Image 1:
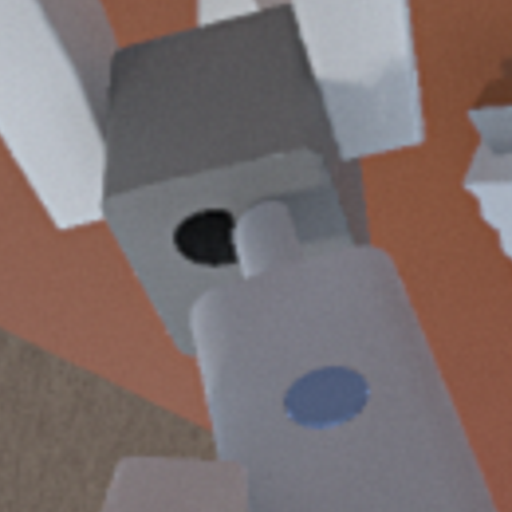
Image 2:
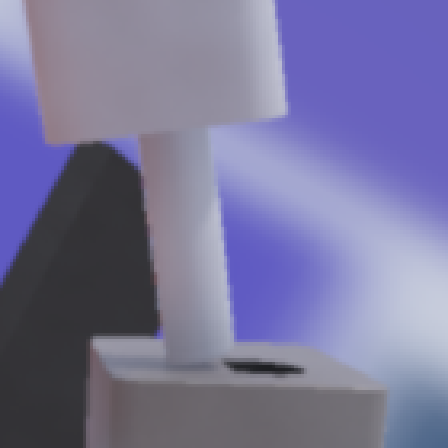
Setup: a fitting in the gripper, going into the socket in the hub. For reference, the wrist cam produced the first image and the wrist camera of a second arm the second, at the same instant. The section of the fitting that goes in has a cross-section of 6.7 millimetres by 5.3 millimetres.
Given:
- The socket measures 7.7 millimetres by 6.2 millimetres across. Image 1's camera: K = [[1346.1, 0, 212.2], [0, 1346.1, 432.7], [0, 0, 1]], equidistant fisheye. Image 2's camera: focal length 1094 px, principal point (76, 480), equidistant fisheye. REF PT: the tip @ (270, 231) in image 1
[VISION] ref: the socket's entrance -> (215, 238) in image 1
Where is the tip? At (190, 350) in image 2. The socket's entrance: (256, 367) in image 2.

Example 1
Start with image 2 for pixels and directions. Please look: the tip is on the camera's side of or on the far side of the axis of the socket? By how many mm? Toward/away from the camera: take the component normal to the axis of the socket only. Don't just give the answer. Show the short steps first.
Image 2: tip at (190, 350), socket at (256, 367)
Image 1: tip at (270, 231), socket at (215, 238)
Let g be the gap along the axis, d the offset away from image 2's camera, and s the offset to the right in image 2
s ≈ -5.2 mm
In image 2 it looks 0.9 mm out along the axis: 0.99 g + 0.14 d = 0.9
In image 1 it looks -0.6 mm out along the axis: 0.72 g + 0.69 d + 0.08 s = -0.6
Solving: g = 1.1 mm, d = -1.4 mm
So: 1.4 mm to the camera's side
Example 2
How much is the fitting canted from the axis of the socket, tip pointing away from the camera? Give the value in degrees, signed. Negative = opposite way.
12
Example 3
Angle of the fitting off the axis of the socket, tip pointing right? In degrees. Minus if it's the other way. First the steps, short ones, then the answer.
Tip at (190, 350)
20 mm back along its center line: (157, 87)
If it were straight, that would be at (202, 86)
The difference has a component of 42.6 px left
At about 13.77 px/mm, that's 42.6 / 13.77 = 3.1 mm
Its back end leans asin(3.1 / 20) = 9° that way, so its tip points right
So: 9
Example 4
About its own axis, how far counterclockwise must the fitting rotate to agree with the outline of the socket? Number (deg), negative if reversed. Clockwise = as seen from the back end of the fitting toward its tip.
5
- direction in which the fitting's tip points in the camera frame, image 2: [0.15, 0.90, 0.42]
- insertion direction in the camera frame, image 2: [-0.04, 0.97, 0.25]
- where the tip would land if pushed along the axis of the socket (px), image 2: (189, 365)
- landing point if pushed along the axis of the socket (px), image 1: (270, 222)
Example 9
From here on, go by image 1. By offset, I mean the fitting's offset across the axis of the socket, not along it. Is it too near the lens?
Yes
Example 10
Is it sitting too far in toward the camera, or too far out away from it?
Too far in toward the camera
